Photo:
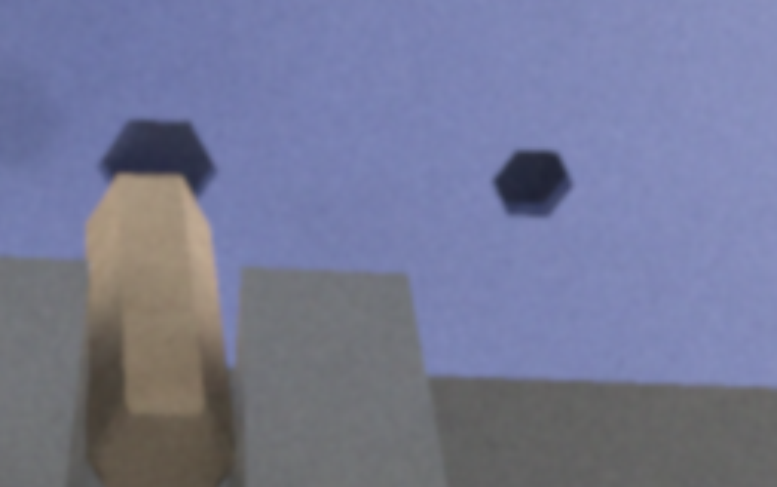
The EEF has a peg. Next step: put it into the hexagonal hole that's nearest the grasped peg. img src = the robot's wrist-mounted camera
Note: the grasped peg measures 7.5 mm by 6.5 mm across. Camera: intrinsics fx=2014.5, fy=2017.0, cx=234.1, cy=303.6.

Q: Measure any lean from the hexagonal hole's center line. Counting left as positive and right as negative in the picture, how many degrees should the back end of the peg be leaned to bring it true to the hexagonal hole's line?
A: 2°
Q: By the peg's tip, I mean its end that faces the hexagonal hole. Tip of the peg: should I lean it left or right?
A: Right.
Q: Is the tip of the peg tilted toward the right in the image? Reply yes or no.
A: no
